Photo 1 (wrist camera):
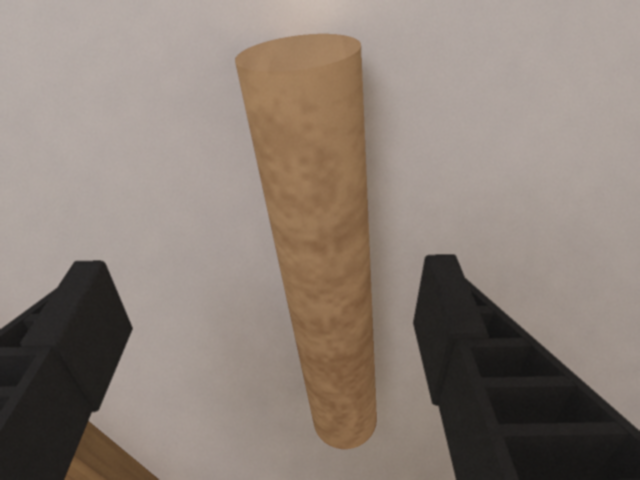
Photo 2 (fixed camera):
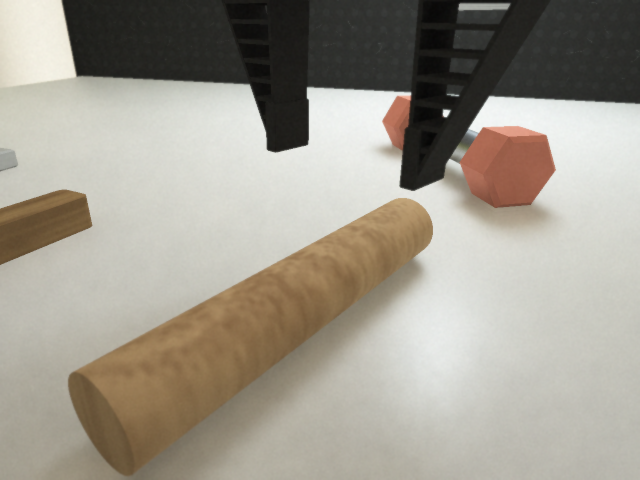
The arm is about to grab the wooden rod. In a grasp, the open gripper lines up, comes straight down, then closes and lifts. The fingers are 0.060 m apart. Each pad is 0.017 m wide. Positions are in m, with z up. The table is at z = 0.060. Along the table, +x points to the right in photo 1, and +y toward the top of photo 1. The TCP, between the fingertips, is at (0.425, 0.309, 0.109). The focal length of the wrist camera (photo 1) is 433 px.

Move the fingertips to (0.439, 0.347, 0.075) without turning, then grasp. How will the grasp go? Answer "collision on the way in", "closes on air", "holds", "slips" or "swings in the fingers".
holds
